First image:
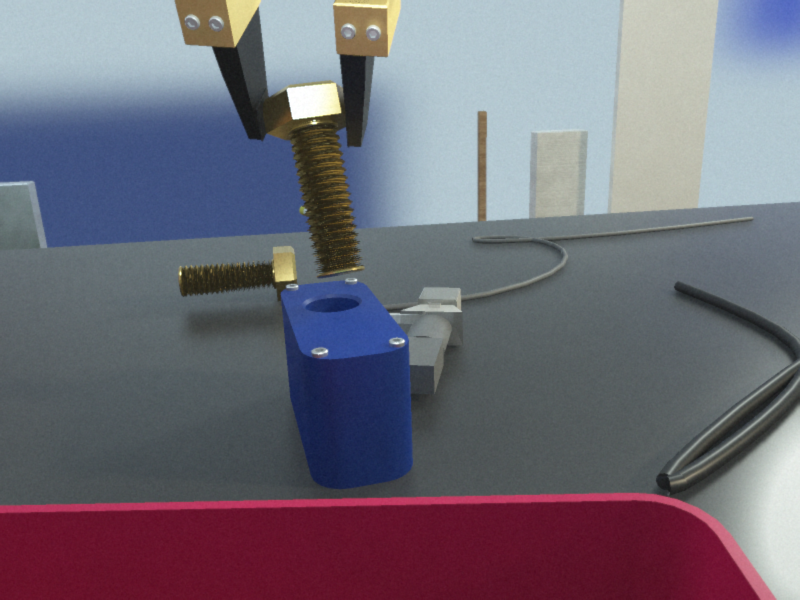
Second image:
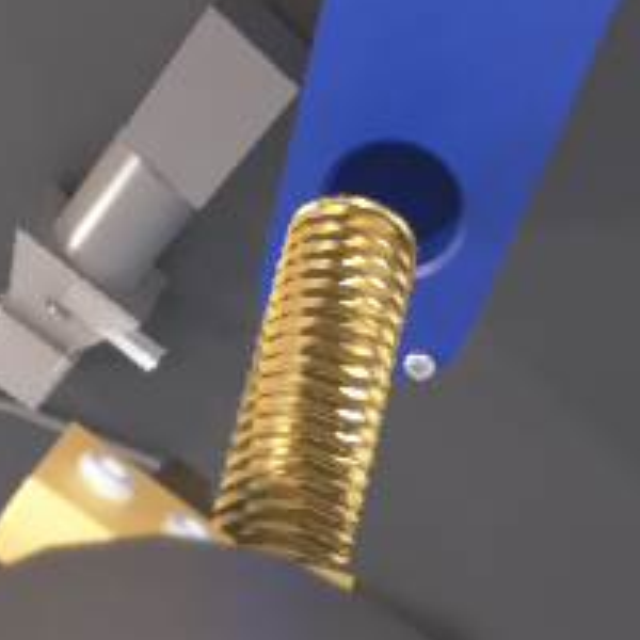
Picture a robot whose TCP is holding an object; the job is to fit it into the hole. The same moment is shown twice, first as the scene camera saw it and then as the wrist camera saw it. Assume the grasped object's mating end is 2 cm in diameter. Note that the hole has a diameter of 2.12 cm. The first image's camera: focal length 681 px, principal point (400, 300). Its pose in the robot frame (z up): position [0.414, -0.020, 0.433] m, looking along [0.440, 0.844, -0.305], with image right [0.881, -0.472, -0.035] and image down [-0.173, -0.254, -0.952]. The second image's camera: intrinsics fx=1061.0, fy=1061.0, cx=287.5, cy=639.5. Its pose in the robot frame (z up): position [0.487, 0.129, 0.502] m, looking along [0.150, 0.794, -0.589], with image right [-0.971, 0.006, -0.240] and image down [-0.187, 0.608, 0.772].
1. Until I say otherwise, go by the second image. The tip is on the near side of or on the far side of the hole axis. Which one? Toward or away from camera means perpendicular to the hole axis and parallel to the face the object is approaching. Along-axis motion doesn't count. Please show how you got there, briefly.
The second image: tip at (354, 238), hole at (392, 213)
The first image: tip at (341, 274), hole at (332, 302)
Let g be the gap along the axis, d the offset away from the second image's camera, and s the offset to the right in the second image
s ≈ -4.2 mm
In the second image it looks 5.0 mm out along the axis: 0.52 g + 0.85 d + 0.02 s = 5.0
In the first image it looks 10.8 mm out along the axis: 0.95 g + 0.3 d - 0.04 s = 10.8
Solving: g = 11.5 mm, d = -1.1 mm
Answer: Near side

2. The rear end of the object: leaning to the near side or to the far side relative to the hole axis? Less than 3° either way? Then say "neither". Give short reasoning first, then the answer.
If it were straight, the object would be seen about 33° from end-on
It's seen about 51° from end-on
Its rear end leans 51 - 33 = 18° to the far side, so its tip points to the near side
Answer: Far side
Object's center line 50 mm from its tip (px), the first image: (316, 148)
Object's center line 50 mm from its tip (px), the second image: (279, 542)
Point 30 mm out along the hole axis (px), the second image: (353, 328)
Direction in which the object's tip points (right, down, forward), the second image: [0.22, -0.93, 0.30]
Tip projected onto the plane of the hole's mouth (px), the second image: (369, 197)
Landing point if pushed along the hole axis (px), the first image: (343, 302)
